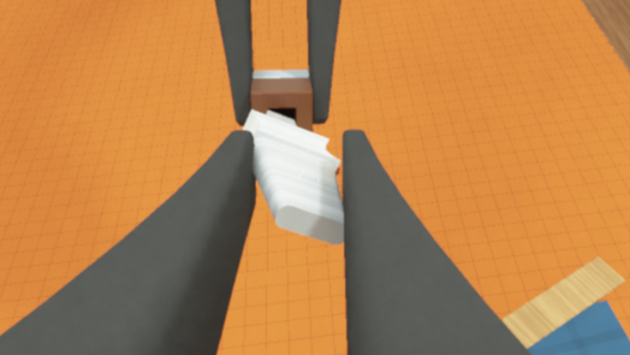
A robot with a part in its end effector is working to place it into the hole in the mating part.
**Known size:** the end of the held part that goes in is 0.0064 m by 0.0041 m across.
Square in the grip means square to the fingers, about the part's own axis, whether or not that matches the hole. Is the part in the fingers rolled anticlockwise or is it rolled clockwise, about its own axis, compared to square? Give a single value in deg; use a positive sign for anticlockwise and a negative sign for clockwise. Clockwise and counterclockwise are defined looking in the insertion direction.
-25
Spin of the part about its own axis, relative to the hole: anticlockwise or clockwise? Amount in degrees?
25° clockwise
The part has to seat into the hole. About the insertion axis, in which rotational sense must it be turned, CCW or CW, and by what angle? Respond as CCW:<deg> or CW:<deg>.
CCW:25
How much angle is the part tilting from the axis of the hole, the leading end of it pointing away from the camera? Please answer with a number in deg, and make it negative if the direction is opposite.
0
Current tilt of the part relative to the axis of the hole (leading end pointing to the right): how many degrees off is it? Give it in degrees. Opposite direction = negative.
-6
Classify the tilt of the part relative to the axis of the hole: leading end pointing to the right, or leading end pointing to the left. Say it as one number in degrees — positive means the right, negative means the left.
-6
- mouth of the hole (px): (282, 116)
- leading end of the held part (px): (277, 122)
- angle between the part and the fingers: 11°
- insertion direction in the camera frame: [-0.12, -0.30, 0.95]
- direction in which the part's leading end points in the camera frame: [-0.23, -0.30, 0.93]
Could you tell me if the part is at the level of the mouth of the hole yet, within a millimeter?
no
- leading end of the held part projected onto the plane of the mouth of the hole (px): (277, 115)
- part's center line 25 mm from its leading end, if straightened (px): (277, 162)
